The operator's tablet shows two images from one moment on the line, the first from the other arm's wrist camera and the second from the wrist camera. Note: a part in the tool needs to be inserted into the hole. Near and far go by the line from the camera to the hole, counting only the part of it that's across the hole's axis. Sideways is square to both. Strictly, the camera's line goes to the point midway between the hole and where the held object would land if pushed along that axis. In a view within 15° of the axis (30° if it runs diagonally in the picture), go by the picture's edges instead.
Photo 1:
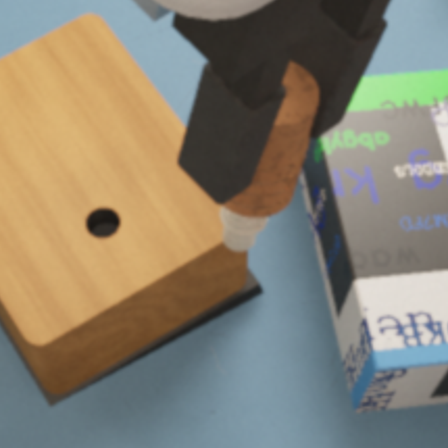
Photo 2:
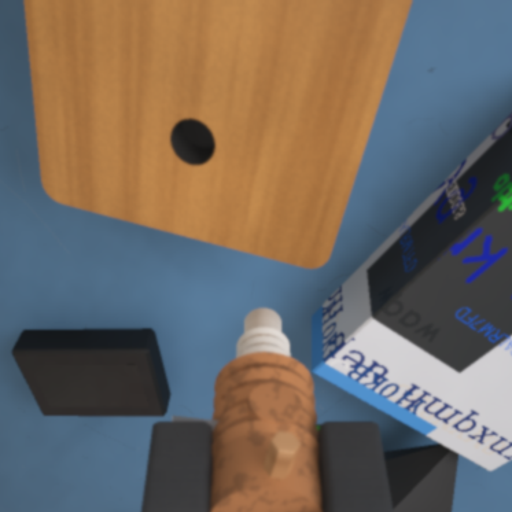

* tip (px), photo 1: (238, 238)
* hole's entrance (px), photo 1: (102, 222)
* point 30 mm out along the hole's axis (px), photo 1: (90, 155)
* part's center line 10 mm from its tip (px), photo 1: (244, 211)
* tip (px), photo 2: (262, 322)
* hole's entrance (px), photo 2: (192, 142)
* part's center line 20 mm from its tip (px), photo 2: (263, 390)
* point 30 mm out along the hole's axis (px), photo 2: (142, 223)
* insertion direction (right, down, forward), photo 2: [0.18, -0.71, 0.68]
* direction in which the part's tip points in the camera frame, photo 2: [0.00, -0.72, 0.70]
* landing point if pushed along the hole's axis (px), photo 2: (272, 286)
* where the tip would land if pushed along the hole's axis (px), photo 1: (237, 263)
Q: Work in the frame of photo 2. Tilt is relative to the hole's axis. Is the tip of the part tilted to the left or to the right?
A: The tip is tilted to the left.
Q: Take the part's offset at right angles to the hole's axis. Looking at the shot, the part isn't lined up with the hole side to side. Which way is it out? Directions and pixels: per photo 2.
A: Right
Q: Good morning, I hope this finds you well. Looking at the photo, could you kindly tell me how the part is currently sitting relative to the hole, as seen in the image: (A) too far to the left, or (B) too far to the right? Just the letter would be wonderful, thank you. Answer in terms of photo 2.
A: B
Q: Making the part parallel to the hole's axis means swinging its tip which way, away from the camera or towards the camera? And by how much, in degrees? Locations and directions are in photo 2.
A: 4° towards
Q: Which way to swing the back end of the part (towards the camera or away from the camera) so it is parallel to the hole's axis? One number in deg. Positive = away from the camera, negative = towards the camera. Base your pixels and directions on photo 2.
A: 4
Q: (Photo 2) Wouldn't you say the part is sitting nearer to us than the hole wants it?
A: No
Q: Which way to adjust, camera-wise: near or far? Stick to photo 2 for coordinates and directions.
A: Near.
